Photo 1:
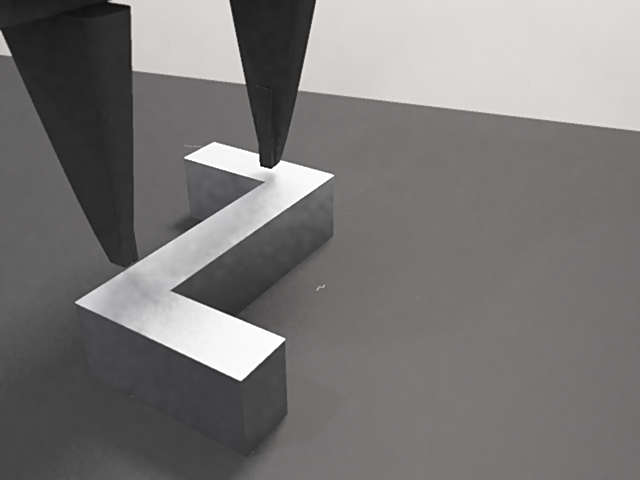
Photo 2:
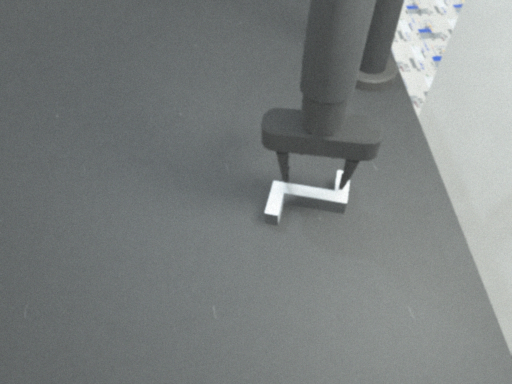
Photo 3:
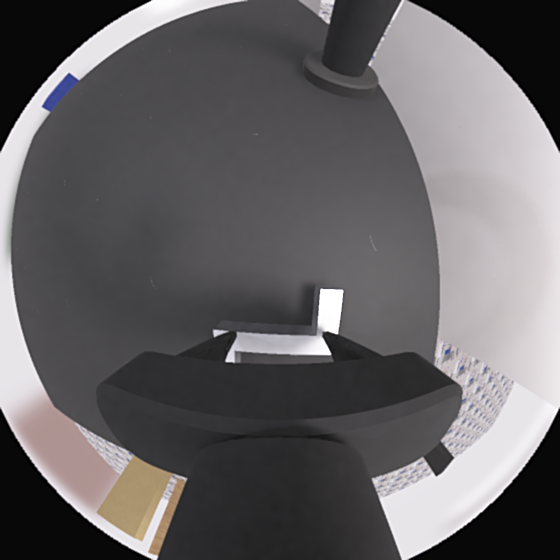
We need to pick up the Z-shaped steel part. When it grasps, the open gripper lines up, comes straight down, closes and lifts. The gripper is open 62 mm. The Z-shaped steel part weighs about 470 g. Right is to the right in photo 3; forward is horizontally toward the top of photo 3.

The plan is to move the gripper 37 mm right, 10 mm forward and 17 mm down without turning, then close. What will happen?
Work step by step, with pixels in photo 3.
Open fingertips: (287, 314) and (361, 312)
Their height above the table: 9 mm
Way in: clear.
The fingers overlap it by 14 mm from their tips.
Width at the pads: 16 mm
Once gripped, the pads press on it head-on.
Weight: about 470 g
Center of mass: (274, 338), 44 mm horizontally from the middle of where it's gripped
The pads can hold that.
Answer: It's held firmly, and lifts cleanly.
